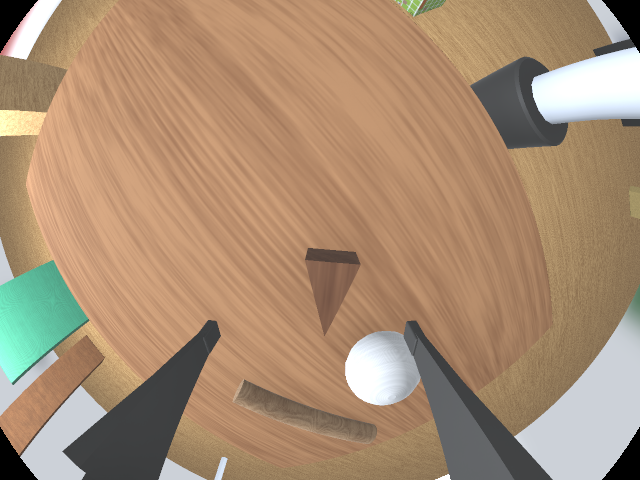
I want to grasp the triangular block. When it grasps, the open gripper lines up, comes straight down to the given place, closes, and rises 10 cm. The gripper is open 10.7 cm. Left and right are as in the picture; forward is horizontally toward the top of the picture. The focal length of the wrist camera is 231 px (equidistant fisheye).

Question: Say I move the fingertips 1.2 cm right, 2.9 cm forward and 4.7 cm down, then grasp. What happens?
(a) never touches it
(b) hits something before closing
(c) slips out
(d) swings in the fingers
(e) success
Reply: e

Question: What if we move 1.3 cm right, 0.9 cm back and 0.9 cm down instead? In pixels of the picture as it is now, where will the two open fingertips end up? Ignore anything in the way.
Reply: [246, 334] and [417, 331]

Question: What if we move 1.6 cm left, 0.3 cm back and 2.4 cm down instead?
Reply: [212, 309] and [368, 312]

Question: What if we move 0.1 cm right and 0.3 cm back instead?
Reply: [222, 333] and [405, 333]
